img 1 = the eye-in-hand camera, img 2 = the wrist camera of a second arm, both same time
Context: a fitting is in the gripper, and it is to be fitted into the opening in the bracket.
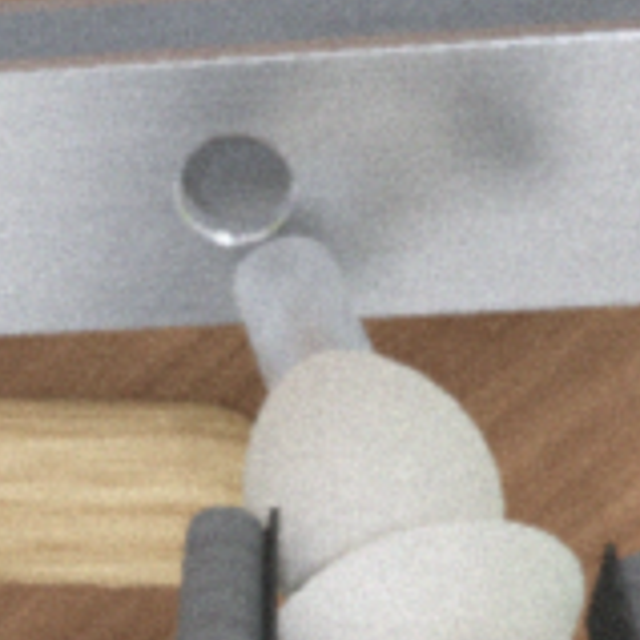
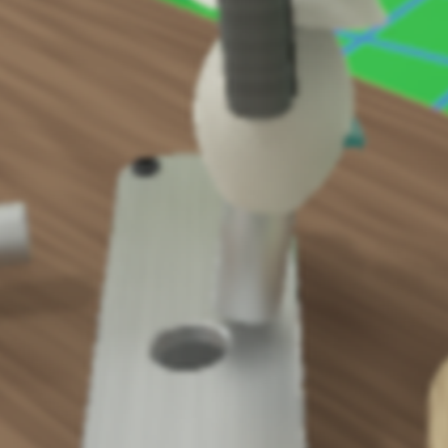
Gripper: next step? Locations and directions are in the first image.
Tilt the fitting's rear end 15° to the left and 10° nearer to the camera, pivoting on its tip. Move the fitting 5.8 mm to the left and 9.3 mm nearer to the camera. Then push it straight in.
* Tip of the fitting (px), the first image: [283, 275]
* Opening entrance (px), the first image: [235, 189]
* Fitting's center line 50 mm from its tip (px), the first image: [415, 615]
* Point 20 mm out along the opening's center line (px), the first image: [230, 279]
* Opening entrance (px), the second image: [189, 345]
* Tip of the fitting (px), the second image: [245, 309]
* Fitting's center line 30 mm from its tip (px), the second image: [269, 139]
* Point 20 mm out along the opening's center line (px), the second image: [177, 247]
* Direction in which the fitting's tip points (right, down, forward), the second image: [-0.14, 0.92, 0.36]
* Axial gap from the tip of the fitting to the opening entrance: 3.3 mm
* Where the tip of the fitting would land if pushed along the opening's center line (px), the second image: [247, 324]
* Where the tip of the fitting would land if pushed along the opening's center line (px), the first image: [283, 260]
